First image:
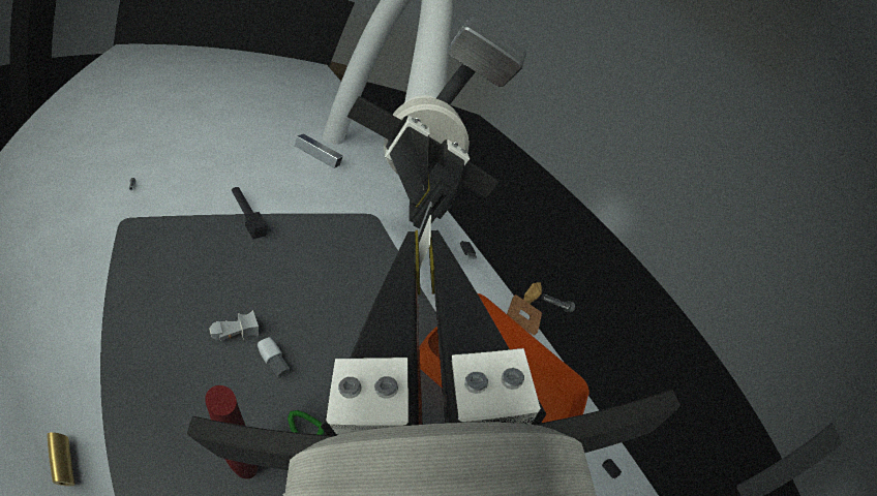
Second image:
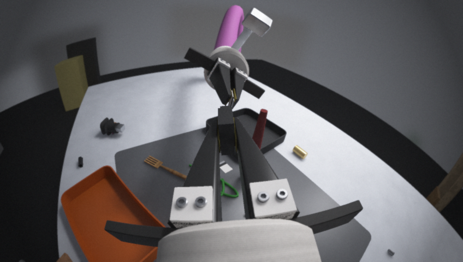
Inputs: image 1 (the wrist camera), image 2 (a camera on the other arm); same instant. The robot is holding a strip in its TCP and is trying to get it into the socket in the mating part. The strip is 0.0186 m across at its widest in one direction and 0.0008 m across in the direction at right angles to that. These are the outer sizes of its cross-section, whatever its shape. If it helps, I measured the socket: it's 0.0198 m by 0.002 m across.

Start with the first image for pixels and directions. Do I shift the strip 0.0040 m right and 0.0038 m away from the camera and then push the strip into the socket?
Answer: No. Tilt the strip's tail end 4° right and 5° towards the camera, pivoting on its tip. Roll it 16° clockwise, as seen from its tail end. Then make that move, and guide it straight in.

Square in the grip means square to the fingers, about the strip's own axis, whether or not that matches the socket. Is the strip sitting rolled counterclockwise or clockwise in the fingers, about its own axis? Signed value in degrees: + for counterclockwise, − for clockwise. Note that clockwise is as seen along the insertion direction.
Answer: -19

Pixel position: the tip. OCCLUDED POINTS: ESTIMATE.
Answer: [424, 217]

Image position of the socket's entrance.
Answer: [432, 210]

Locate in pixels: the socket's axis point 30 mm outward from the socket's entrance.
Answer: [436, 246]

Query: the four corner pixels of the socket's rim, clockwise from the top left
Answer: [442, 194], [446, 196], [423, 225], [420, 224]

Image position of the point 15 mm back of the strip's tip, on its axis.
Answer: [423, 239]

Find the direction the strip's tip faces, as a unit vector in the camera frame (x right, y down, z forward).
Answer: [0.00, -0.67, 0.74]

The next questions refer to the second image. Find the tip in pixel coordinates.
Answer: [231, 110]

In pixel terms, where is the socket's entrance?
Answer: [225, 119]

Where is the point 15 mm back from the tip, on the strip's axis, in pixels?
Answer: [230, 103]

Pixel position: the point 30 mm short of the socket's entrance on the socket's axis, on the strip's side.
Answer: [224, 101]

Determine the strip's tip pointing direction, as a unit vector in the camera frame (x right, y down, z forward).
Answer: [0.06, 0.52, -0.85]

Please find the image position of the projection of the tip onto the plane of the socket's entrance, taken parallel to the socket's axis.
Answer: [232, 118]

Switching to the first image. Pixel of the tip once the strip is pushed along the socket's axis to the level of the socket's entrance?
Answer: [424, 204]

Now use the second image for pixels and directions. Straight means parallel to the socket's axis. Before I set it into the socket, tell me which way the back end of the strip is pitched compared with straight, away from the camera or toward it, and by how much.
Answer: Away from the camera by 6°
